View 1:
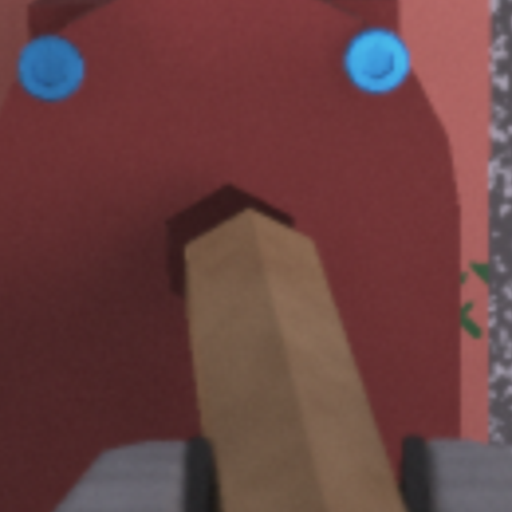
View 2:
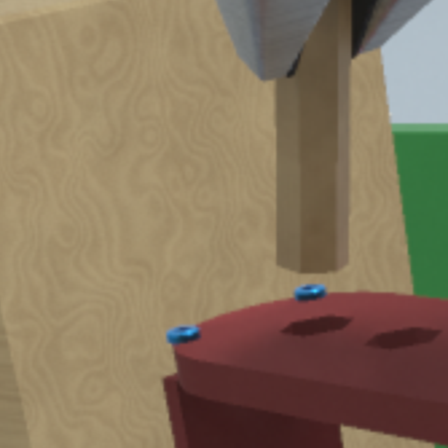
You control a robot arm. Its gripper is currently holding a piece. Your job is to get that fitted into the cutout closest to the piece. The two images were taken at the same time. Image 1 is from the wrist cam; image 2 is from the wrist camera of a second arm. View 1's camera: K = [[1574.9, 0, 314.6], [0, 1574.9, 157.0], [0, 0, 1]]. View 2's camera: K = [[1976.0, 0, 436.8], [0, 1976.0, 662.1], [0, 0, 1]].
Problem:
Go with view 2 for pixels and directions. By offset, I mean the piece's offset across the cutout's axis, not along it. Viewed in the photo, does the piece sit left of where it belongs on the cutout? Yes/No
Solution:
No
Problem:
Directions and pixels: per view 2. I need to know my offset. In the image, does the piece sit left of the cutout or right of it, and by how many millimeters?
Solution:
Right of it, 0.7 mm
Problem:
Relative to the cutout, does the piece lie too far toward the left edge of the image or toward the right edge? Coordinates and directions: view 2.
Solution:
It lies too far toward the right edge.
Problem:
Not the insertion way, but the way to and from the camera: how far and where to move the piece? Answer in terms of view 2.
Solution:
1.1 mm closer to the camera
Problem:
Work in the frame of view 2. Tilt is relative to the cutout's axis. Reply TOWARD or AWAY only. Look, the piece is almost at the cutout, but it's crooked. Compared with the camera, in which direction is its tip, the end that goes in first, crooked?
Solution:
AWAY
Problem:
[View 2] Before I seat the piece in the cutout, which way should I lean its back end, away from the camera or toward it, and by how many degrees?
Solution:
Away from the camera, by 3 degrees.
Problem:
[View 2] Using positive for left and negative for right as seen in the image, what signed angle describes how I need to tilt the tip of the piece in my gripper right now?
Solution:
-9°
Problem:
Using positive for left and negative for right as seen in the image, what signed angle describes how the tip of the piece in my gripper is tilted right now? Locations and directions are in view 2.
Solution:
9°
